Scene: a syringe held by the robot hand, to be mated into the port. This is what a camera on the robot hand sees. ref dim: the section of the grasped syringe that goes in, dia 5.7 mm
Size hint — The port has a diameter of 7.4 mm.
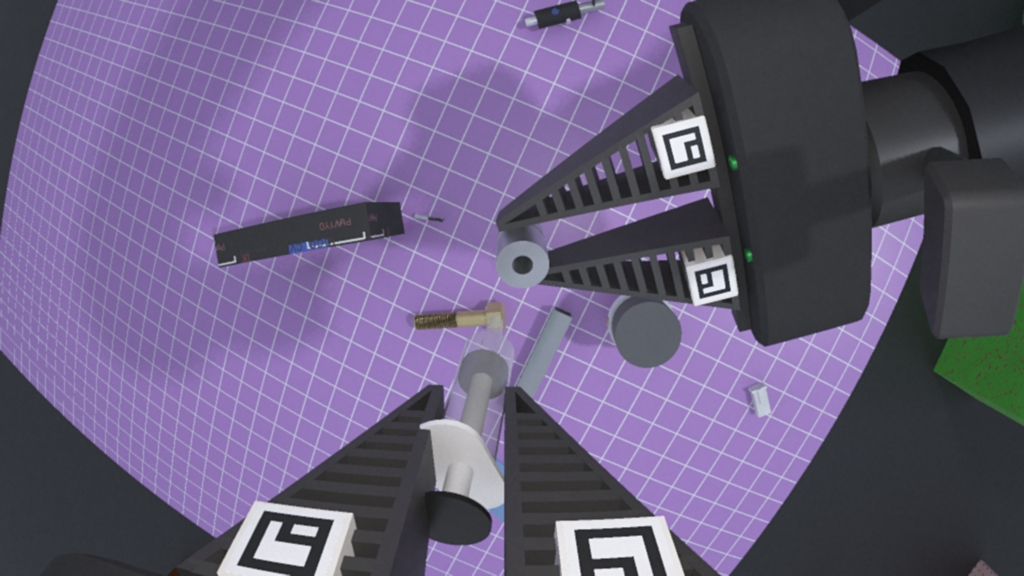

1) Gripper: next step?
Tilt the syringe's back end 6° to the right, pivoting on its tip. Move the syringe 9.1 mm to the right and 12.6 mm nearer to the camera. Then guide it straight in.
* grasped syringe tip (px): (496, 321)
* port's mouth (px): (522, 265)
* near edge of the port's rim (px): (522, 255)
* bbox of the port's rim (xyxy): [511, 255, 533, 274]
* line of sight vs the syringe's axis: 34°
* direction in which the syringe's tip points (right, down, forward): [0.10, -0.48, 0.87]
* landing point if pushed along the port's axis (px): (497, 296)
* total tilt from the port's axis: 6°
